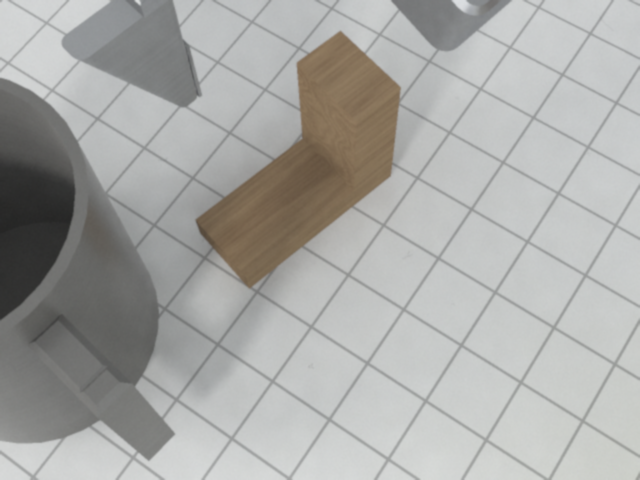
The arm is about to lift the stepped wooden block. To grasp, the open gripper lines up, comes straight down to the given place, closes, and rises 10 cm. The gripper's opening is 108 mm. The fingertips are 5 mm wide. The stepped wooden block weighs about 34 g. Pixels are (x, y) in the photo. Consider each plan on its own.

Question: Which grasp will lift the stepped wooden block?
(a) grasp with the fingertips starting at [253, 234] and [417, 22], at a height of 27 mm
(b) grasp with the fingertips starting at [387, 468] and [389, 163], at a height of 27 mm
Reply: (a)

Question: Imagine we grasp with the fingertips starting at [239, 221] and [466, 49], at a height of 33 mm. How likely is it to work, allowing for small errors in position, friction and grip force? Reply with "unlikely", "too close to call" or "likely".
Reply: likely

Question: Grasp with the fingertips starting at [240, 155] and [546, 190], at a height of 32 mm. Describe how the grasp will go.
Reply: A finger catches its edge, and pushes it aside.

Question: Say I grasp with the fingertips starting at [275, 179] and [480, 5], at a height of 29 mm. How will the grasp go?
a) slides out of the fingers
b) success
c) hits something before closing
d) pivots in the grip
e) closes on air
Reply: b

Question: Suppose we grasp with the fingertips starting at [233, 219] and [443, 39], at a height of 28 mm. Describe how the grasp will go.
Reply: It's held firmly, and lifts cleanly.

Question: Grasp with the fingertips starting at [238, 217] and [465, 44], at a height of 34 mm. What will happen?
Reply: It's held firmly, and lifts cleanly.

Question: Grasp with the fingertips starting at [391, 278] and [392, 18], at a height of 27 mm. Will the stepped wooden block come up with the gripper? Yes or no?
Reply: No

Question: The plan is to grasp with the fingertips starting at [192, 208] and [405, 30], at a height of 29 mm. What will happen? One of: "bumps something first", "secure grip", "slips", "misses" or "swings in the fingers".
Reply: bumps something first

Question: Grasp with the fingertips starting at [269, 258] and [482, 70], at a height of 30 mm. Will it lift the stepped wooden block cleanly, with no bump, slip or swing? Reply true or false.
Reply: false
